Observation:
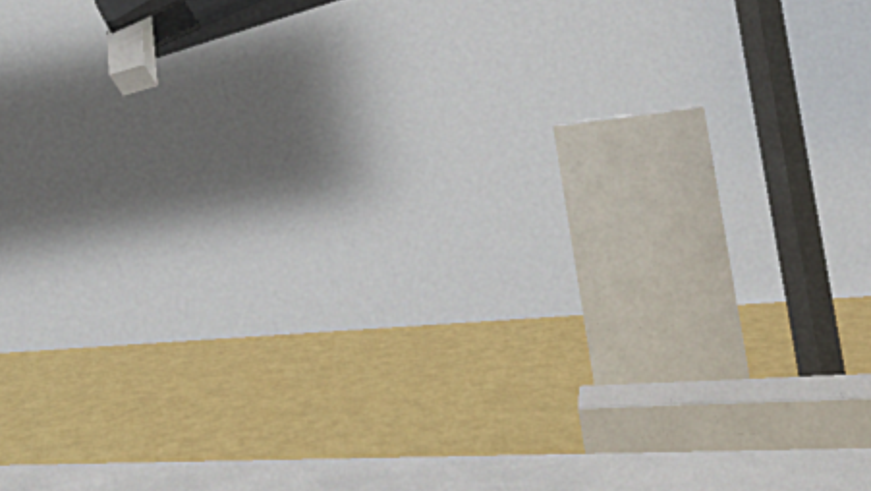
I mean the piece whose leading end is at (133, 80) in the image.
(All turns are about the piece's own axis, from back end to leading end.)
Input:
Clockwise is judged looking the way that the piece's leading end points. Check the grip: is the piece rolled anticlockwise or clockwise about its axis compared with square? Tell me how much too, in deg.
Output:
clockwise, 9°
